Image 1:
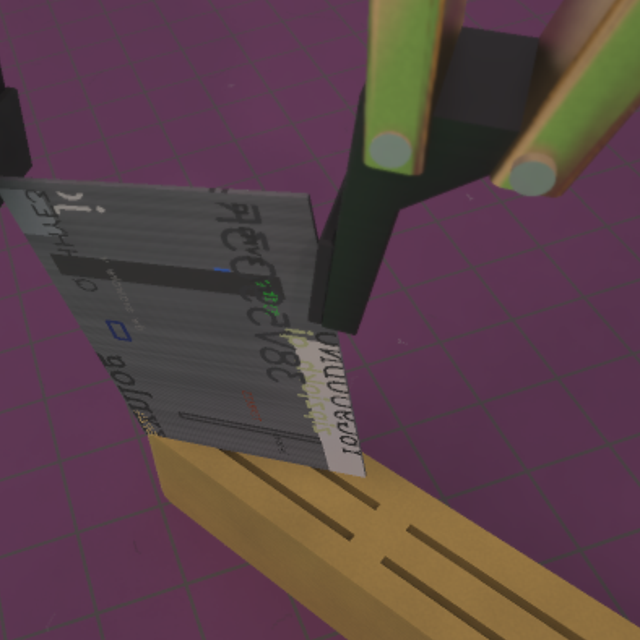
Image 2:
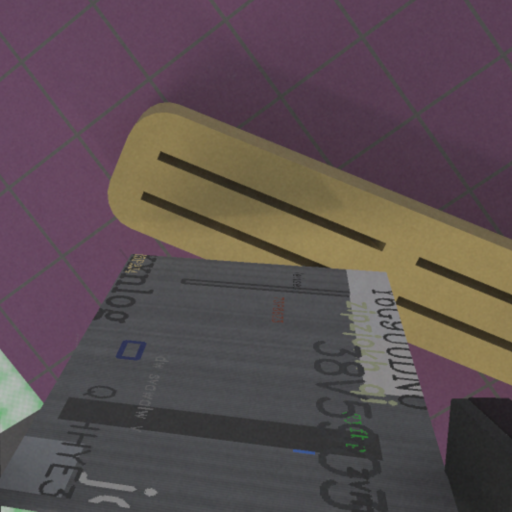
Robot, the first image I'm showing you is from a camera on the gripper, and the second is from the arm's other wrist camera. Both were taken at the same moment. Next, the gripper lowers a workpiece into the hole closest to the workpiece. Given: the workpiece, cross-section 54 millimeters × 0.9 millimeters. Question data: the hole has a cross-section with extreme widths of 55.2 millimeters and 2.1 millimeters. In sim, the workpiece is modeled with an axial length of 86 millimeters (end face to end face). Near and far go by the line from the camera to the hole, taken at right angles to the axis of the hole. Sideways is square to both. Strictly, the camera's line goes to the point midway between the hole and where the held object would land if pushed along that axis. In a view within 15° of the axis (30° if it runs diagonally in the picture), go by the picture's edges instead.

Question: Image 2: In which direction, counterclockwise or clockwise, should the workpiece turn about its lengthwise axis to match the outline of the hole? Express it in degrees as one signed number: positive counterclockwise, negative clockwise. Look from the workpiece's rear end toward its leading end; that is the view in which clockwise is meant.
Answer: -21.5
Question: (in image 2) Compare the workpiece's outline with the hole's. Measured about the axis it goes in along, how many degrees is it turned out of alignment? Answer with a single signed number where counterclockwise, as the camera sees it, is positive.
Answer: +21.5 degrees
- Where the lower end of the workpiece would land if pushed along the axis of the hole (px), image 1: (251,478)
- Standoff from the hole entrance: 12 mm
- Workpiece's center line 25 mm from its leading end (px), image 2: (246,312)
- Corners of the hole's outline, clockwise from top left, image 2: (144,191), (365,282), (361,290), (141,199)
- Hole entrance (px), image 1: (257,471)
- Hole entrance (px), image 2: (252,240)
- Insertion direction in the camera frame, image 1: [0.13, 0.63, 0.77]
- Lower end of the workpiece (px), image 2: (253,264)
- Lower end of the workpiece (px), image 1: (249,453)
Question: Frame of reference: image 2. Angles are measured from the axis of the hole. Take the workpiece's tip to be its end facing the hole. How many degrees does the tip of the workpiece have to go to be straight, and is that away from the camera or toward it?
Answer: 2.5°, away from the camera
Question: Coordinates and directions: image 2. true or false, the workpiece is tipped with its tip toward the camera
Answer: true
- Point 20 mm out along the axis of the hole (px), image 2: (261,264)
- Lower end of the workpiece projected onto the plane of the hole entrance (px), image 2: (249,250)
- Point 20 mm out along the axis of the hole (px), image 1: (253,426)
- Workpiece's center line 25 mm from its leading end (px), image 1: (225,396)
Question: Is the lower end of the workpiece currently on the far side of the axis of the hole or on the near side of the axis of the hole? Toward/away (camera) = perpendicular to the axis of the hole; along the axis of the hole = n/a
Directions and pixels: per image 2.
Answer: Far side
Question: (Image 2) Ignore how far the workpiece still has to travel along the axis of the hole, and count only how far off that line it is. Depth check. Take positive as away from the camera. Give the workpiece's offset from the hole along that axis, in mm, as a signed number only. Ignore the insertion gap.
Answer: +2
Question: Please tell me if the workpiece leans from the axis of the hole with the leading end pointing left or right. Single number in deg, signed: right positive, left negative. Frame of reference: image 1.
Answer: 9.1
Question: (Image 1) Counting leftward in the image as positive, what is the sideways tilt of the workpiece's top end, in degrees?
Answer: 9.1°
